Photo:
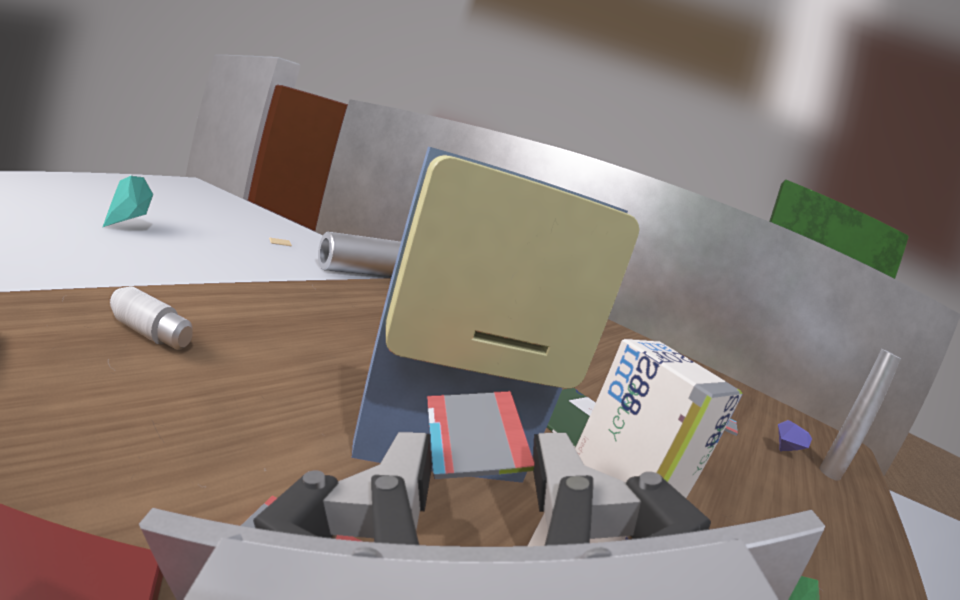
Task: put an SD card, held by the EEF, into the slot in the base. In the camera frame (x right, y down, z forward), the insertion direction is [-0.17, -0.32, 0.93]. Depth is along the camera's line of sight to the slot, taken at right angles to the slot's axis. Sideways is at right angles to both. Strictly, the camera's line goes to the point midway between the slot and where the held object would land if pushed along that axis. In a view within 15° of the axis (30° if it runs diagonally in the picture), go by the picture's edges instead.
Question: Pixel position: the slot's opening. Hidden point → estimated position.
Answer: (511, 343)
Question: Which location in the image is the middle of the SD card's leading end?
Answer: (469, 396)
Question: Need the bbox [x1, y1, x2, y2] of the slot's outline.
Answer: [473, 331, 548, 354]
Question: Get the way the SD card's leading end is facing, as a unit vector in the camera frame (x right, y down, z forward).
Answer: [-0.13, -0.40, 0.91]
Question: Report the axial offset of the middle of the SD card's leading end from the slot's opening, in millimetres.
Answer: 11 mm
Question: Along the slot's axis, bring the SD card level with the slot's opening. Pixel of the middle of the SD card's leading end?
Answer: (463, 379)
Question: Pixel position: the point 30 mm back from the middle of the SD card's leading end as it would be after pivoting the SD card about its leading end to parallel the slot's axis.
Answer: (488, 459)
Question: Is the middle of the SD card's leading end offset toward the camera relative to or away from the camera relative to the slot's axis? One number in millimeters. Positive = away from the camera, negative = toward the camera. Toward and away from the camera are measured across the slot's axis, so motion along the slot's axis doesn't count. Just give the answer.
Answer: 5
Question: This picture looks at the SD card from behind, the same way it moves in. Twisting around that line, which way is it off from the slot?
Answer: Counterclockwise.
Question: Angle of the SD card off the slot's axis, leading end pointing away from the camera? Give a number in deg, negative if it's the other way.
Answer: -4
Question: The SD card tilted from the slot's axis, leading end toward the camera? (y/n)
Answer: Yes
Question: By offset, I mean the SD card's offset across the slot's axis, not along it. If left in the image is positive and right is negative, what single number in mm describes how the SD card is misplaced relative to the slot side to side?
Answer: +18 mm
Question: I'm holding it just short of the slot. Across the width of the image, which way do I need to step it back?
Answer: To the right.
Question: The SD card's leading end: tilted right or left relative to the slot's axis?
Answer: Right
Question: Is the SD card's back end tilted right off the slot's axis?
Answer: No
